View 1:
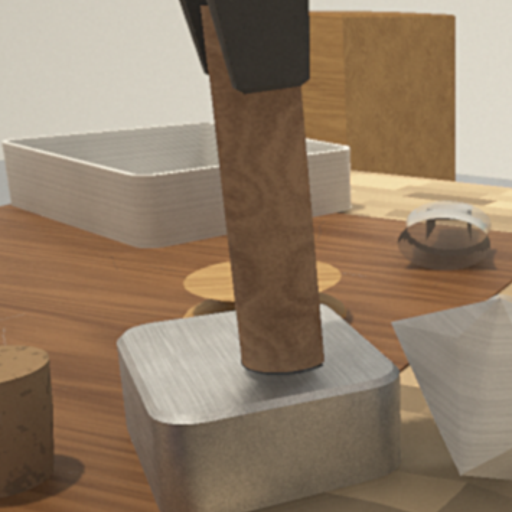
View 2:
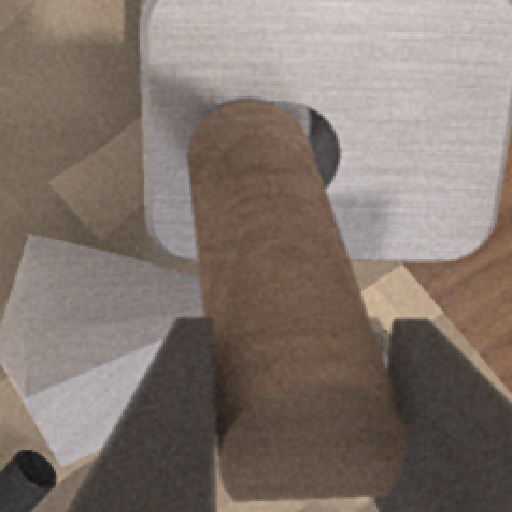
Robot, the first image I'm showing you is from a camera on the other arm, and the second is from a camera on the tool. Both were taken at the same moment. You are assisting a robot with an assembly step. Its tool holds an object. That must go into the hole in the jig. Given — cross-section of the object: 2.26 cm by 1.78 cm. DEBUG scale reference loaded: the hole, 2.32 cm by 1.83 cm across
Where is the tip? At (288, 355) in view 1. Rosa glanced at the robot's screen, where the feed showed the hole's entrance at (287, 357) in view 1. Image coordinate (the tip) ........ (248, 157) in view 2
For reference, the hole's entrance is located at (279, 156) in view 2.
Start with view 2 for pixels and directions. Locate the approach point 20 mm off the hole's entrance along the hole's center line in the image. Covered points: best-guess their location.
(289, 207)
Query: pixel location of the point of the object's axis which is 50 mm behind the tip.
(280, 300)
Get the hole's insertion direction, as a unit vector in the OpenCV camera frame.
[-0.03, -0.63, 0.77]
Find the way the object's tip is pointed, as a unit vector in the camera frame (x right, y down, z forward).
[-0.05, -0.61, 0.79]
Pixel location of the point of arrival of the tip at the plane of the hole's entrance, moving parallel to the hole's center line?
(247, 150)
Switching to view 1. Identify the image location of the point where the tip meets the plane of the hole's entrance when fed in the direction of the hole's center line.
(288, 366)
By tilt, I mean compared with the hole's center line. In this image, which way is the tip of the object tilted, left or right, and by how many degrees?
Right, 2.0 degrees
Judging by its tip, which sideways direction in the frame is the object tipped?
Right
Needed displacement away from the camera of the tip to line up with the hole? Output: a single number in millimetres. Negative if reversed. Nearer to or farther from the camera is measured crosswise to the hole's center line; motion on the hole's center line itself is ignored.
6
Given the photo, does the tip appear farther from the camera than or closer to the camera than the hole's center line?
Closer
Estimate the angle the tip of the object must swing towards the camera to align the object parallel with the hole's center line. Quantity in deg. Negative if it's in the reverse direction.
-1.0
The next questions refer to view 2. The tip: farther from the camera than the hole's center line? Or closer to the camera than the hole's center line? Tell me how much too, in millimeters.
Closer, 2 mm
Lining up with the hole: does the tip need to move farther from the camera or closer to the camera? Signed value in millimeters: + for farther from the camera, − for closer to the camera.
2
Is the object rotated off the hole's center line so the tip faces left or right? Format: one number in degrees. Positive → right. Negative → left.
-1.8
